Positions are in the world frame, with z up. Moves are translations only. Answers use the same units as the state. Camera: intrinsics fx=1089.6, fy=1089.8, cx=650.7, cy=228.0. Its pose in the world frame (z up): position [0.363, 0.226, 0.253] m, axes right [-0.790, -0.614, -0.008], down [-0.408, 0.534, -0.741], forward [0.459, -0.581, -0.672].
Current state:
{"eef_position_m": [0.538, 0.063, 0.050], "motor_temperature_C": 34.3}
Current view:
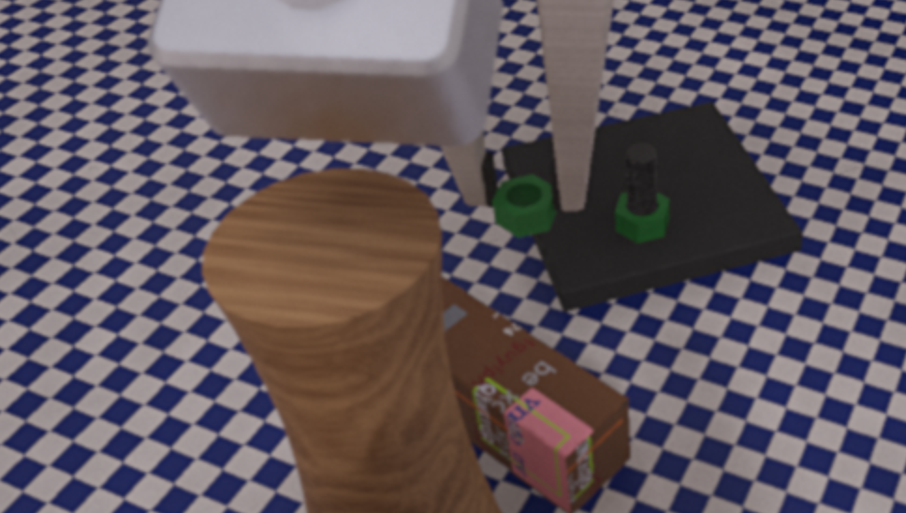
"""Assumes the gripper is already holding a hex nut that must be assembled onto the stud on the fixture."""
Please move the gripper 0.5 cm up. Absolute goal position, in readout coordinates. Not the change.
[0.538, 0.063, 0.055]
